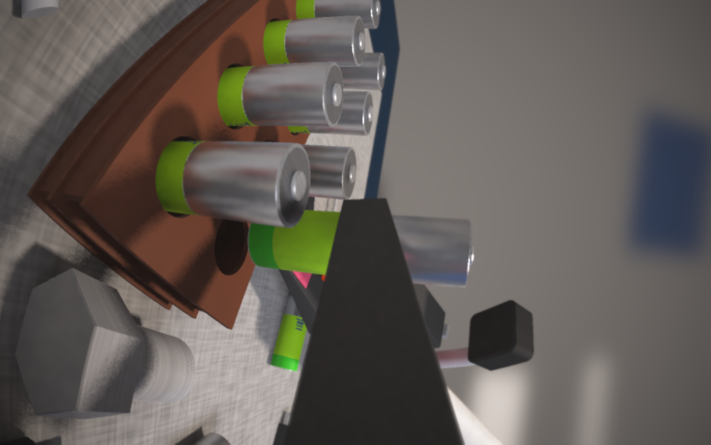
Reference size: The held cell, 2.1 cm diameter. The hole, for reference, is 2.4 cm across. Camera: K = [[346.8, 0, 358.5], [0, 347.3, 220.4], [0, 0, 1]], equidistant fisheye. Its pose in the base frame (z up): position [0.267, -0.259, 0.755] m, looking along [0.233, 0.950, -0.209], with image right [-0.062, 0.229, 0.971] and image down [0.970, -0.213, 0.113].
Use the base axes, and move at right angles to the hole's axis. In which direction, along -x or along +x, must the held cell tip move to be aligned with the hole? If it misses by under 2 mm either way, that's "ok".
+x
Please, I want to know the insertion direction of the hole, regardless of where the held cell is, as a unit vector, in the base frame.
[0.00, 0.00, -1.00]
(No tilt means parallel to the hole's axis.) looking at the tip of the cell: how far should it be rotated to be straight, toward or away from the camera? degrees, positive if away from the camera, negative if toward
-3°
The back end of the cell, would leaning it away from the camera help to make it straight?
Yes
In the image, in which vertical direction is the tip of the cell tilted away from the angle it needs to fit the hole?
Down
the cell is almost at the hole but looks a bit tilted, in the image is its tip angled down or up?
its tip is angled down.
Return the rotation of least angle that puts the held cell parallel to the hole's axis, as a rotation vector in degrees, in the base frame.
[-2, 4, 0]
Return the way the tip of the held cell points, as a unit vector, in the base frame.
[0.06, 0.03, -1.00]
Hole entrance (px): [233, 243]
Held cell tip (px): [262, 237]
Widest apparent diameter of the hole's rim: 64 px
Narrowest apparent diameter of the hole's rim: 34 px
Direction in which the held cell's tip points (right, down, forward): [-0.97, -0.06, 0.25]
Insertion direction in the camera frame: [-0.97, -0.11, 0.21]
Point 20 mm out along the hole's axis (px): [280, 251]
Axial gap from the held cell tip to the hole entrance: 12 mm
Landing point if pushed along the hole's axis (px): [233, 232]
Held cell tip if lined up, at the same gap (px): [262, 248]
